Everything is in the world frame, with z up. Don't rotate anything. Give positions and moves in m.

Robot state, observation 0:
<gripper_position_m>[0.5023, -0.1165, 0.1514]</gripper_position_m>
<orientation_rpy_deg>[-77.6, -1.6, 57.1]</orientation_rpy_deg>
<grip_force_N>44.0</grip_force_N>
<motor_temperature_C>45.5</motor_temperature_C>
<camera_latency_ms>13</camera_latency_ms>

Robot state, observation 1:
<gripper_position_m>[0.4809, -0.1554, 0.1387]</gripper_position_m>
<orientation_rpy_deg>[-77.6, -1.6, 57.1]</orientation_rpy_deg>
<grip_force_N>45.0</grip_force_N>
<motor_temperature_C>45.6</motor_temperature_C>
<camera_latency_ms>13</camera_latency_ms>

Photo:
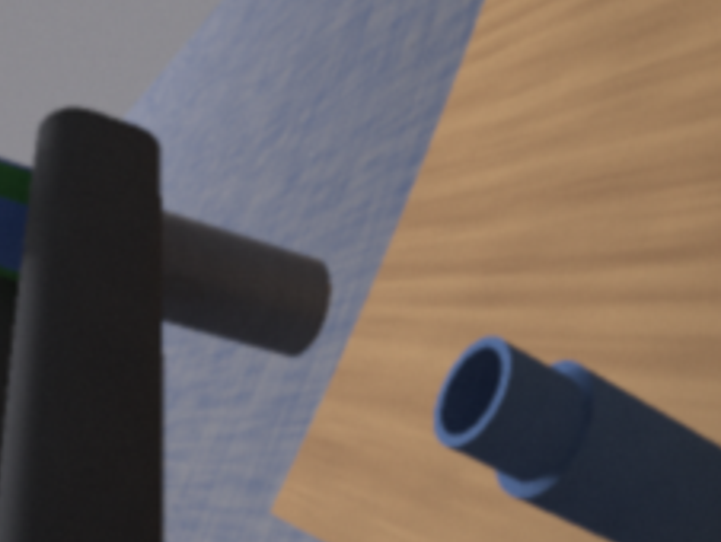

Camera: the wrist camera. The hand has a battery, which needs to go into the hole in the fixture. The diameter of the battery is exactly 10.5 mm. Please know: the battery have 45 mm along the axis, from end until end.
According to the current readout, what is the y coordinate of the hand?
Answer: -0.1554 m
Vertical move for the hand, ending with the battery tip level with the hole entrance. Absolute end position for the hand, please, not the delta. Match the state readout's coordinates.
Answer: [0.4809, -0.1554, 0.1113]
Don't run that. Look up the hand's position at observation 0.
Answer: [0.5023, -0.1165, 0.1514]
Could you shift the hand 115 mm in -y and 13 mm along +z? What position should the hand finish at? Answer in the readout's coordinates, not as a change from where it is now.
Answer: [0.4809, -0.2704, 0.1517]
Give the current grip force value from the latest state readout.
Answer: 45.0 N
